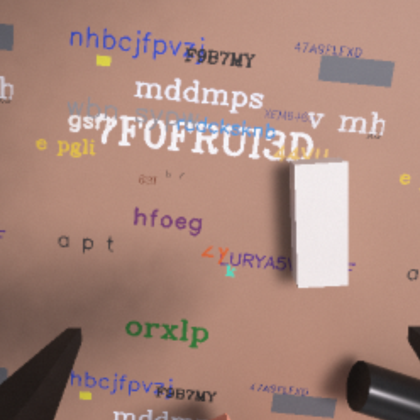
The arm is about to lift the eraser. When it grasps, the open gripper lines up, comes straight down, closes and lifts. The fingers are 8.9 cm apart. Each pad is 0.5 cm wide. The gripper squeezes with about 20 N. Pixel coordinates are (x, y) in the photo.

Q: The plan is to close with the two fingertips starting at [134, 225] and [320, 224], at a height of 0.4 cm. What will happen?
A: A finger hits the eraser on the way in.
